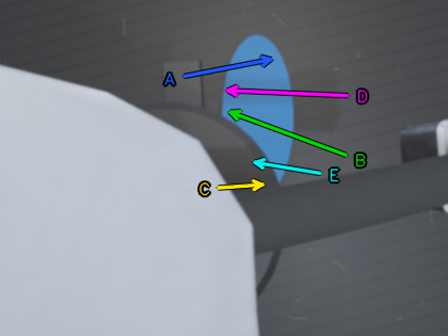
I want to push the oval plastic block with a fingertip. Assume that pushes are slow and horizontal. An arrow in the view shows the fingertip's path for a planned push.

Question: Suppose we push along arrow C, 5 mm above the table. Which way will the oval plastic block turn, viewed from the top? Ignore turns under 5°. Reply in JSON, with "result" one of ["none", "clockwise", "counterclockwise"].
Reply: {"result": "counterclockwise"}

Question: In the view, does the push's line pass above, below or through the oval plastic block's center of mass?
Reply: Below it

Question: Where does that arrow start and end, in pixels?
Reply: From [218, 187] to [262, 184]
